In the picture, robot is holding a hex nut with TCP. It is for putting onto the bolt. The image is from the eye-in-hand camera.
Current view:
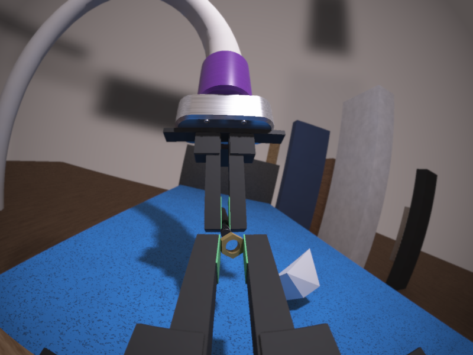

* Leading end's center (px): x=230, y=243
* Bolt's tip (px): x=226, y=234
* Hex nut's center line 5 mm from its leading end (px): x=232, y=245
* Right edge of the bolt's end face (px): x=231, y=234
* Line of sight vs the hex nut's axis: 19°
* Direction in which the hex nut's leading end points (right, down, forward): [-0.22, 0.05, 0.97]
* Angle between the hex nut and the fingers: 20°
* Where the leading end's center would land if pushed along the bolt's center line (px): x=228, y=234
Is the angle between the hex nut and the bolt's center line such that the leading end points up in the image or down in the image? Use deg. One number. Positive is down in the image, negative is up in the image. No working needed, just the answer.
0
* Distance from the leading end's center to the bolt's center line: 2 mm
